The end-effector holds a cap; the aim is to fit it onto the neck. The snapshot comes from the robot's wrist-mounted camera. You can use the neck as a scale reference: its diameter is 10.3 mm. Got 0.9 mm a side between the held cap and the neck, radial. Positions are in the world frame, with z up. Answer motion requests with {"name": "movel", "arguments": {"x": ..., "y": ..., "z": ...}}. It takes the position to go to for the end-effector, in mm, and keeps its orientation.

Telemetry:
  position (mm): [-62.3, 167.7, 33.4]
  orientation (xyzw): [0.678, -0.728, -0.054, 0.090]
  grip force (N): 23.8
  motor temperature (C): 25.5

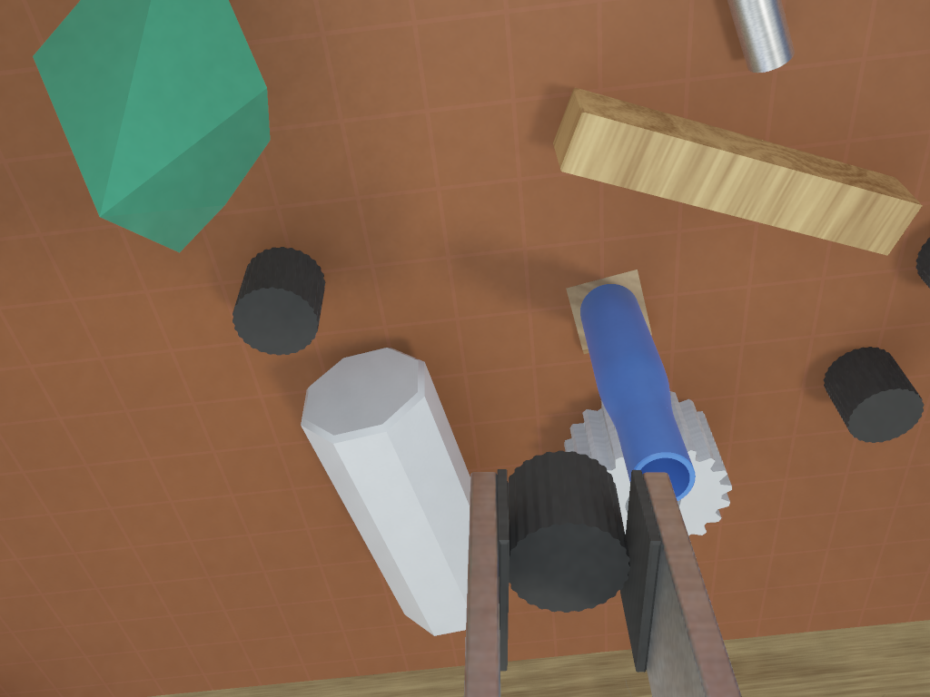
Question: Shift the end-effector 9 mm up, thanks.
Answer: {"name": "movel", "arguments": {"x": -62.3, "y": 167.7, "z": 42.4}}
